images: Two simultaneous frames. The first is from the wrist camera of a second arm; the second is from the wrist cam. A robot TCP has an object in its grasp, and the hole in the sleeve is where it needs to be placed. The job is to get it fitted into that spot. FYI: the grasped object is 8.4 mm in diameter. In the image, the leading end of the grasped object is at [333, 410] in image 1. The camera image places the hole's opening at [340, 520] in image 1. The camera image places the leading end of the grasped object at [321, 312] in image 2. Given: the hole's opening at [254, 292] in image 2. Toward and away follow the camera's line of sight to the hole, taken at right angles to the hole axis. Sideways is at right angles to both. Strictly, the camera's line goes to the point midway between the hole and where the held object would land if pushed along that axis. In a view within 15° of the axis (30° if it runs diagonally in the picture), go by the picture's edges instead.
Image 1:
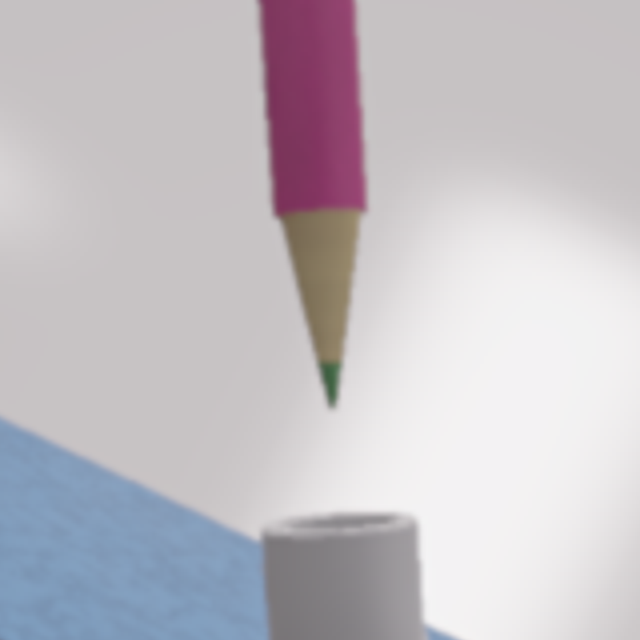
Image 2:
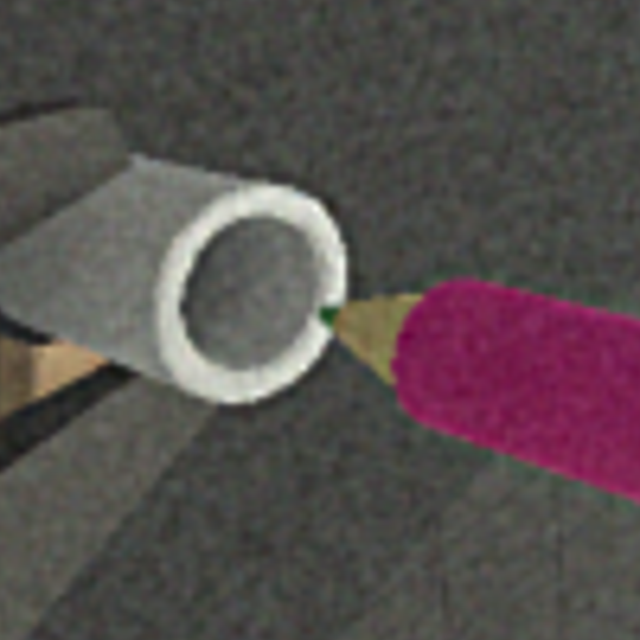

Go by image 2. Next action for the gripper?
It's lined up and straight, so slide it straight in.
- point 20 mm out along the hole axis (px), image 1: [325, 293]
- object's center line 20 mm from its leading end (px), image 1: [318, 177]
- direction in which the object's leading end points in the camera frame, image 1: [0.06, 0.98, 0.16]
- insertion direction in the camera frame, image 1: [0.06, 0.98, 0.16]
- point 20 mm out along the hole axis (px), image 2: [397, 335]
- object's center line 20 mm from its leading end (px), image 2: [482, 360]
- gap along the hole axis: 10 mm
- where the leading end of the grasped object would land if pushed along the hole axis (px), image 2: [254, 292]
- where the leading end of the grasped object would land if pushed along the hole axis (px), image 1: [340, 520]
